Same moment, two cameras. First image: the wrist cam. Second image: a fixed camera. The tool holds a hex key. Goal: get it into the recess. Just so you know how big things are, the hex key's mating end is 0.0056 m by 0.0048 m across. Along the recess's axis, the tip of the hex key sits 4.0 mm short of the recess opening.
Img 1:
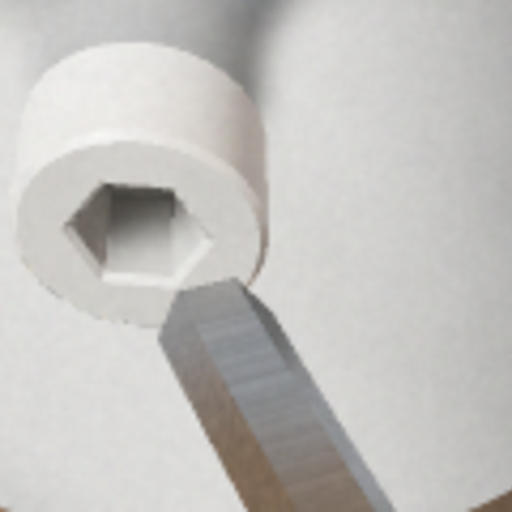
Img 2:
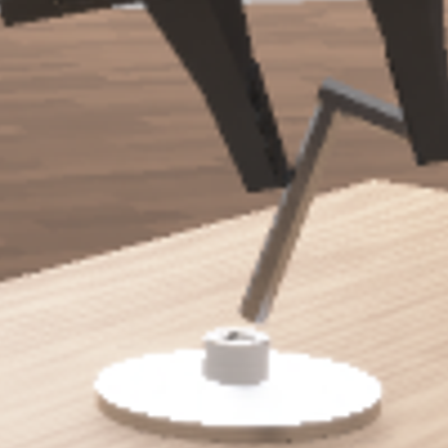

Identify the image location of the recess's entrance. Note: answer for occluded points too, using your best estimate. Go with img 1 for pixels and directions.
x=138, y=236
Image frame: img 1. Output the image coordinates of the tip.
x=212, y=321
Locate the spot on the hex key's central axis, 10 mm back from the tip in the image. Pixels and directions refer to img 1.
x=282, y=446
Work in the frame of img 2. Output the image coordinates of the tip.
x=251, y=319
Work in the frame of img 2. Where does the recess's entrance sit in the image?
x=237, y=336
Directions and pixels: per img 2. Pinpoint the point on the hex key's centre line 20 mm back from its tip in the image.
x=289, y=218
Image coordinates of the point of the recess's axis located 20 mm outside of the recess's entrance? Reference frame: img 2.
x=240, y=228
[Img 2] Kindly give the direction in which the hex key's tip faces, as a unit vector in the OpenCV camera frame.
[-0.35, 0.92, 0.19]
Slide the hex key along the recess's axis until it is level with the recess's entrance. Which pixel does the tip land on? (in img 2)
x=250, y=340
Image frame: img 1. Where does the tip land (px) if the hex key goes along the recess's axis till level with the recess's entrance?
x=212, y=267
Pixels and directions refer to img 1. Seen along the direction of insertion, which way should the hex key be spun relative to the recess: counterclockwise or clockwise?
It should be spun clockwise.
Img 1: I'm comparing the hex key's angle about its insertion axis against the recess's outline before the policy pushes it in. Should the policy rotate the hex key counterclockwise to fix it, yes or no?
No.
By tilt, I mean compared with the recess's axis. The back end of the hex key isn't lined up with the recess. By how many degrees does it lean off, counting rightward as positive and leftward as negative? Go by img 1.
+17°
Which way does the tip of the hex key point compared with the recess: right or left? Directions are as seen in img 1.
Left
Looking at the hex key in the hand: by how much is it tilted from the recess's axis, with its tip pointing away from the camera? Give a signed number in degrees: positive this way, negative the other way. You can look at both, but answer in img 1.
7
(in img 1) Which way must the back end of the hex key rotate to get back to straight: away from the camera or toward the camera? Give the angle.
Away from the camera, 7°
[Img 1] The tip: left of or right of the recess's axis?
right
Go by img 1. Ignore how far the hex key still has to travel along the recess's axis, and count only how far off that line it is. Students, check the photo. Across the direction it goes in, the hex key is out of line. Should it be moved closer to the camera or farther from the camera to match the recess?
Closer
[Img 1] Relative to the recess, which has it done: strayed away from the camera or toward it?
away
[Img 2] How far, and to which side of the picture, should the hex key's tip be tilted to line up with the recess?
18° to the right
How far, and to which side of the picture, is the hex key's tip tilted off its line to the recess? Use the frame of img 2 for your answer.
18° to the left
